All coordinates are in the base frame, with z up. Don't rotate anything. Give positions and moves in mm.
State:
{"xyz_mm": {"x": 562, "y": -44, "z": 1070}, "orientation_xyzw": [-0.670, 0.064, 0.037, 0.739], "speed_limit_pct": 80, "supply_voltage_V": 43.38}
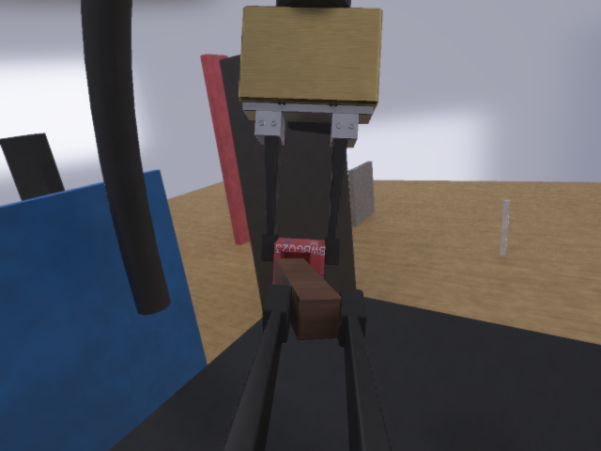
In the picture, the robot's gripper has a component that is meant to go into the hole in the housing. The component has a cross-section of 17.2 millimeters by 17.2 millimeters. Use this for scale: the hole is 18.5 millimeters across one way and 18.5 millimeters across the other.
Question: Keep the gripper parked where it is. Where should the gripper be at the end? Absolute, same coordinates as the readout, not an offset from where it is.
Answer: {"x": 562, "y": -44, "z": 1070}
